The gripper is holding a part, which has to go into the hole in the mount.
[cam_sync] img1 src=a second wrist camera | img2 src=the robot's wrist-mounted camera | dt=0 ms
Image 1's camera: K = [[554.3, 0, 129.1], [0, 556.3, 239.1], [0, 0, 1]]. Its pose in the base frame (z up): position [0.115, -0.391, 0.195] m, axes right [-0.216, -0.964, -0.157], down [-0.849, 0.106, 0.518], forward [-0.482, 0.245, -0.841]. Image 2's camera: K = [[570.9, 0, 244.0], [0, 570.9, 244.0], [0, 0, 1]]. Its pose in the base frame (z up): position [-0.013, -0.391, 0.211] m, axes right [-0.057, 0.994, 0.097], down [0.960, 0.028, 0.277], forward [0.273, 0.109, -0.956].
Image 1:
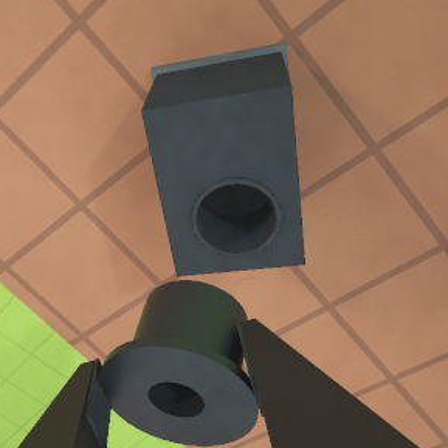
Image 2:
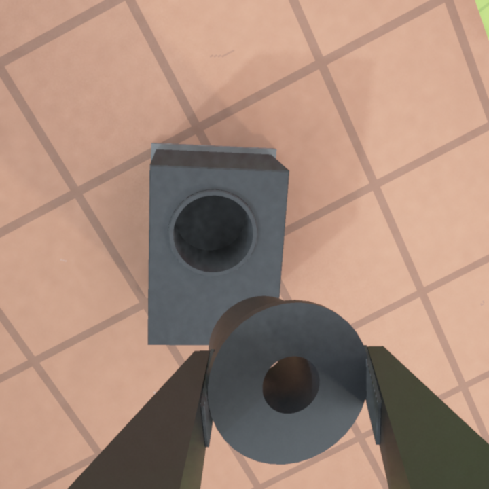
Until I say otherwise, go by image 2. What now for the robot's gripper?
Swing the part's rear end 10 degrees to the left and 5 degrees further from the camera, pivoting on its leading end. Move the part 5 mm to the left and 11 mm nearer to the camera. Then guide it straight in.
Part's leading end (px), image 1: (195, 318)
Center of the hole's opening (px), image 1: (235, 219)
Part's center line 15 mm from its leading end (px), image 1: (181, 375)
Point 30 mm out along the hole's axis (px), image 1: (236, 276)
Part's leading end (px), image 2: (260, 347)
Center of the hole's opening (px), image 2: (213, 234)
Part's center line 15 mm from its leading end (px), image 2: (281, 373)
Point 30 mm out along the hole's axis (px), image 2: (218, 265)
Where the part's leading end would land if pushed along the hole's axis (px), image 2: (237, 263)
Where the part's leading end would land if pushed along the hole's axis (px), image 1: (206, 196)

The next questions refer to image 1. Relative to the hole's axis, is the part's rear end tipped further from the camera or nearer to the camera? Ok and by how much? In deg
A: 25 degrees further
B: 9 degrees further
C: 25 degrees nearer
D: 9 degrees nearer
B

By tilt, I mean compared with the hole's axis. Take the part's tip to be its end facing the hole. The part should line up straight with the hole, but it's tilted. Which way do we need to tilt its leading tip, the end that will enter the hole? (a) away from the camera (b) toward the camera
a

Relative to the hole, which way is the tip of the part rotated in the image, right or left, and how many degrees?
Right, 7 degrees
